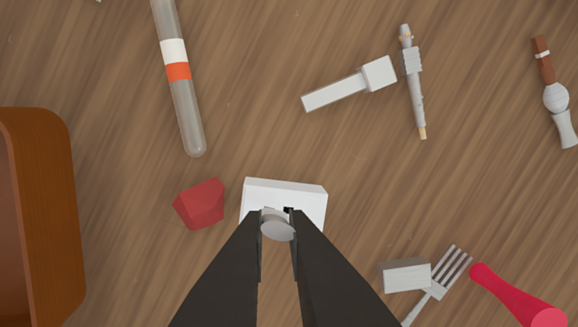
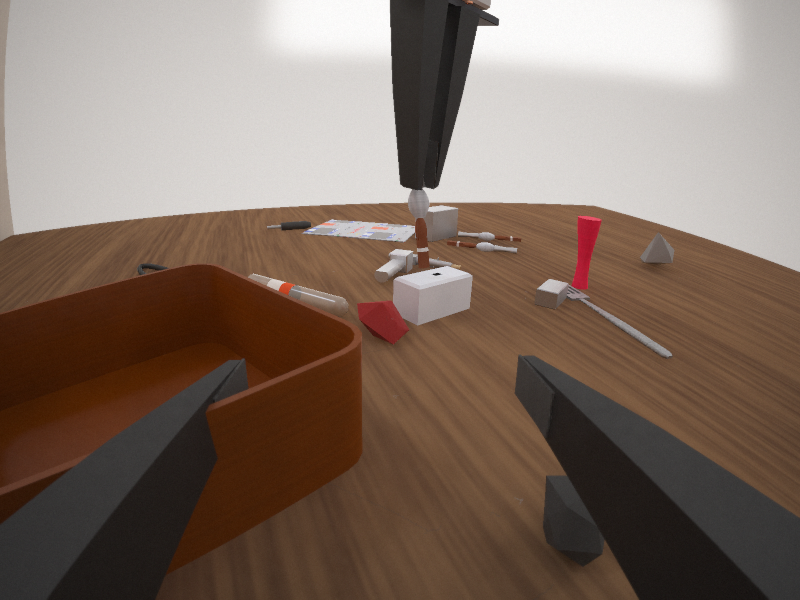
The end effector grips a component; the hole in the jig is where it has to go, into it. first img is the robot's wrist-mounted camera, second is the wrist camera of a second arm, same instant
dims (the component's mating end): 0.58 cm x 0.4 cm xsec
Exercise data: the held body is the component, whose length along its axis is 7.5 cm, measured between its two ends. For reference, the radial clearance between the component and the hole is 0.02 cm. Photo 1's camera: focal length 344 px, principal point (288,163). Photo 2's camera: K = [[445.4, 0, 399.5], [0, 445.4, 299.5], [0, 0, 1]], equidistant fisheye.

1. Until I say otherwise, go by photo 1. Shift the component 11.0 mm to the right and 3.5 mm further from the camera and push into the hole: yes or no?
No. Tilt the component's rear end 3 degrees to the left and 11 degrees further from the camera, pivoting on its tip. Turn it 8 degrees anticlockwise, as seen from its rear end. Then make that move, and guide it straight in.

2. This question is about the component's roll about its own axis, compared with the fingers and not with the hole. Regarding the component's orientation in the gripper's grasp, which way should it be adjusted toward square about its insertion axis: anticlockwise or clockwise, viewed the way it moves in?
Anticlockwise

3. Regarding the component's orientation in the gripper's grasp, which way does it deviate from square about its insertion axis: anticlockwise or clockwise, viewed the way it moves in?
Clockwise
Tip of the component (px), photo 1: (268,210)
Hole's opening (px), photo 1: (288,210)
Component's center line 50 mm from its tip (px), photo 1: (274,221)
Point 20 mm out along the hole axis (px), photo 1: (291,221)
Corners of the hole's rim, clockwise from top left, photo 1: (283,206), (294,207), (293,214), (282,213)
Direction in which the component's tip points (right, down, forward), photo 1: [-0.10, 0.04, 0.99]
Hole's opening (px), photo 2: (436,274)
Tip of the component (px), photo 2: (424,267)
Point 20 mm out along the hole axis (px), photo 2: (438,244)
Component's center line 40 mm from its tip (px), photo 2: (418,205)
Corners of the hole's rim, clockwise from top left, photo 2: (431,274), (437,272), (442,274), (435,275)
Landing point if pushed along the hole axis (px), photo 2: (423,277)
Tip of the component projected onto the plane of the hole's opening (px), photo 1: (268,207)
